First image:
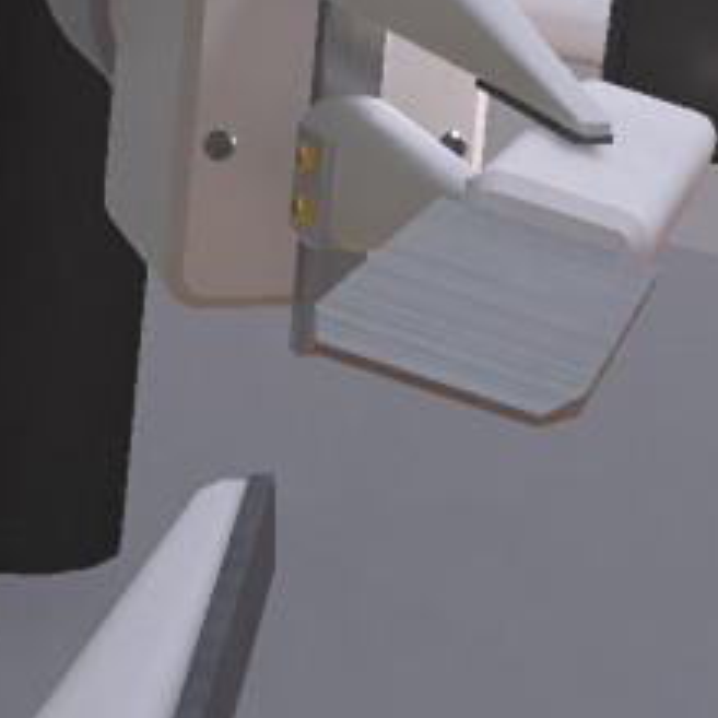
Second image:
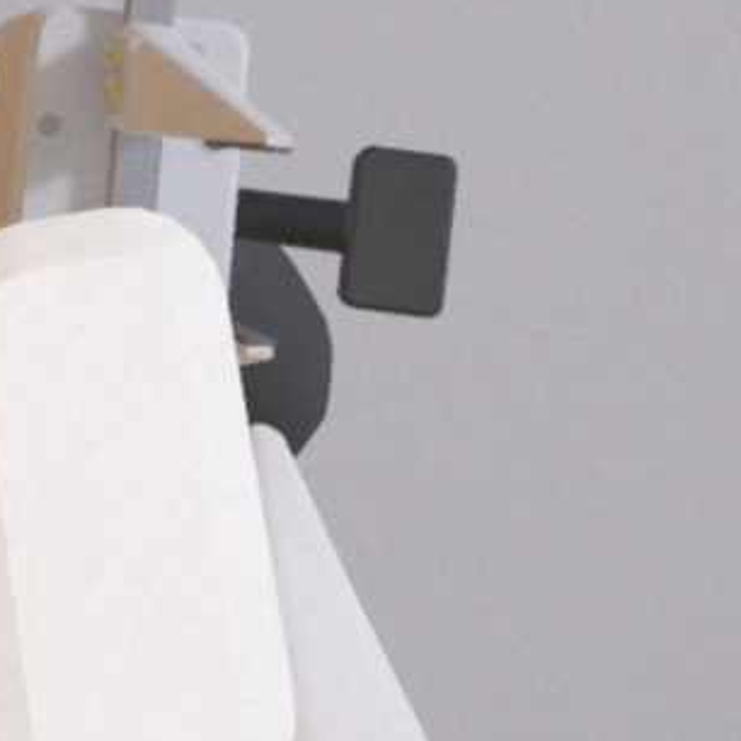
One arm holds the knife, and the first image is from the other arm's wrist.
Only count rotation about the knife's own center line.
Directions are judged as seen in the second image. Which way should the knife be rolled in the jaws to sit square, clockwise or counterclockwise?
clockwise
